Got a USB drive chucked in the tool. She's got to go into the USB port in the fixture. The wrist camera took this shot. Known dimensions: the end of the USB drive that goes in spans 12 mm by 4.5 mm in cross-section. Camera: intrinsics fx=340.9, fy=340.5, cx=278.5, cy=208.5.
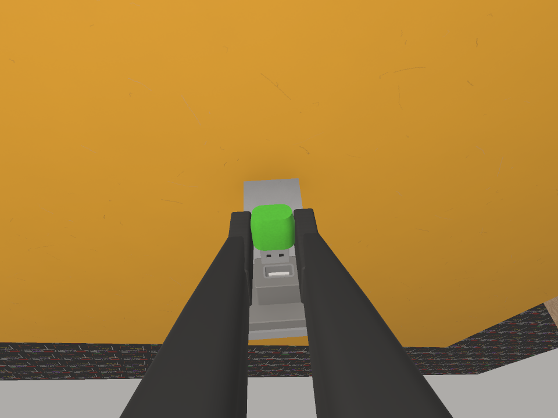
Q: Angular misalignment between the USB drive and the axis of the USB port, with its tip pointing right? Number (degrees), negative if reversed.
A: 1
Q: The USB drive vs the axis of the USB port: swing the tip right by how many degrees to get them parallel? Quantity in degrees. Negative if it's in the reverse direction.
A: -1
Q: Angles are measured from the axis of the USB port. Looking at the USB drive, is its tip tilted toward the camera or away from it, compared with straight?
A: toward
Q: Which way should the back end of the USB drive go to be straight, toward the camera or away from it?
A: Toward the camera, by 7°.
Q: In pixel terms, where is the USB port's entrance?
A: x=278, y=271
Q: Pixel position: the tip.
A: x=275, y=259
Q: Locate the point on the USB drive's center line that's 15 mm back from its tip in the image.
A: x=273, y=237
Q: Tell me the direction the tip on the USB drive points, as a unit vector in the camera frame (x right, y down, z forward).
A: [0.04, 0.70, 0.71]
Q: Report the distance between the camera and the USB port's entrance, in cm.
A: 16.2 cm
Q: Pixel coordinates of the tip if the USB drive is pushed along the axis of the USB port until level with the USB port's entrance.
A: x=275, y=272
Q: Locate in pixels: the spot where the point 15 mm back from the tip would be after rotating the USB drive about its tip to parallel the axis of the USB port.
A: x=274, y=240
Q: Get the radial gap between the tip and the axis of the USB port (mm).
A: 1
